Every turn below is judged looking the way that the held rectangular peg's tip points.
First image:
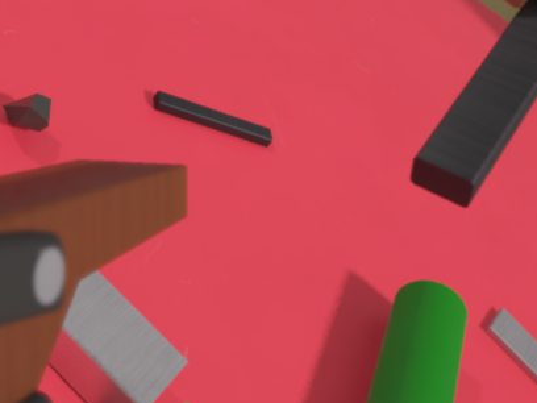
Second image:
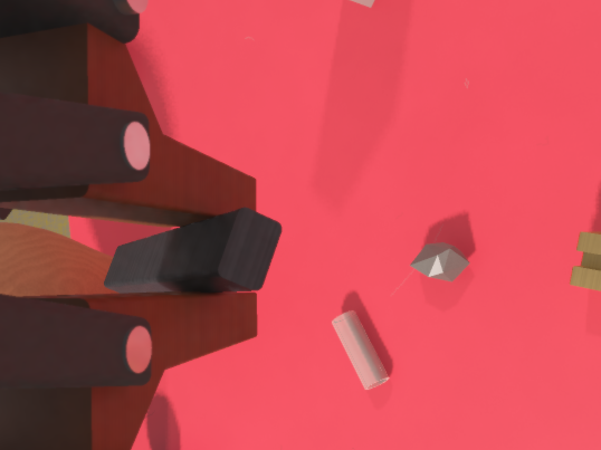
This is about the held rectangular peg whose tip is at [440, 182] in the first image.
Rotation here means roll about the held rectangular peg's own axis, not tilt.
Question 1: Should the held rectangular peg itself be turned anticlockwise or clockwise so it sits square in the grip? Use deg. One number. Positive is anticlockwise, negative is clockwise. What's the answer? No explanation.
+22

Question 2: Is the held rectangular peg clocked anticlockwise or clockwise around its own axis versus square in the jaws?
Clockwise
